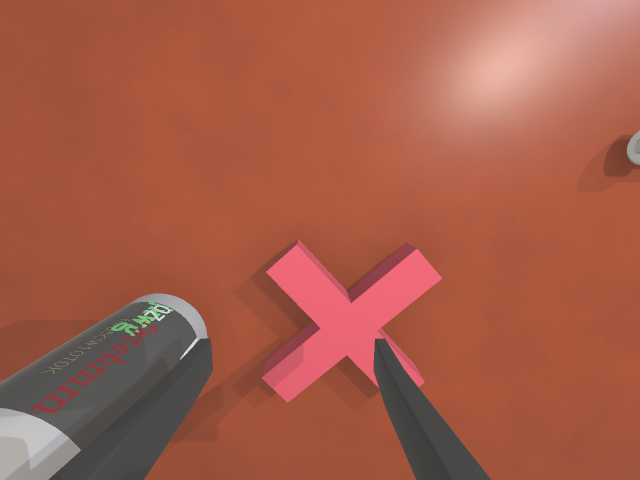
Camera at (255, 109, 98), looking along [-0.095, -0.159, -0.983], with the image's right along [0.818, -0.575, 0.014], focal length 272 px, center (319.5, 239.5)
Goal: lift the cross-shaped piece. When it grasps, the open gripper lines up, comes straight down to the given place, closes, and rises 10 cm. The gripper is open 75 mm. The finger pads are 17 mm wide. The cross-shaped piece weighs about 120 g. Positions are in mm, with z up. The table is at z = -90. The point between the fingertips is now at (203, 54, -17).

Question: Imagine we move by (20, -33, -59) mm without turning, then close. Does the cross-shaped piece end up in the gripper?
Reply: Yes.

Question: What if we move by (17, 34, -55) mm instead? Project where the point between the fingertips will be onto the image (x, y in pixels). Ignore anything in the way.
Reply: (290, 249)

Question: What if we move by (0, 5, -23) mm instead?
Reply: (291, 322)

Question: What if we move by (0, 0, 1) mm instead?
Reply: (293, 356)
